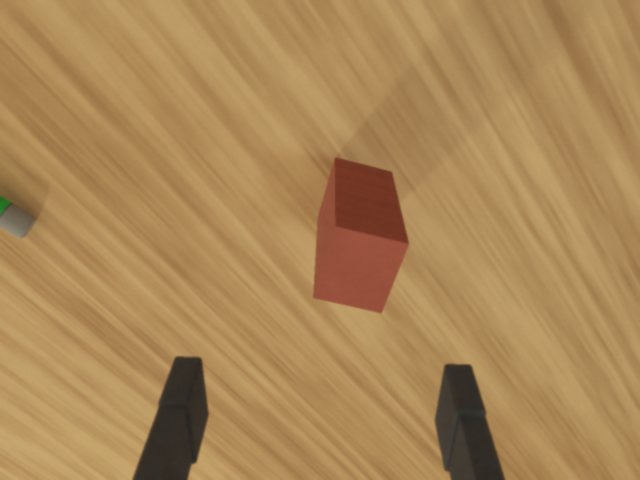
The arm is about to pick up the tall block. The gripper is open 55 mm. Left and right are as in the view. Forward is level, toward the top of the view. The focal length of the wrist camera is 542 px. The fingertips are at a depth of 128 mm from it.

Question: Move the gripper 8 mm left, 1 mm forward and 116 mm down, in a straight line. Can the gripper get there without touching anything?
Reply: No.

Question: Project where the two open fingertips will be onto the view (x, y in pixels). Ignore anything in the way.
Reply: (242, 182) and (373, 185)
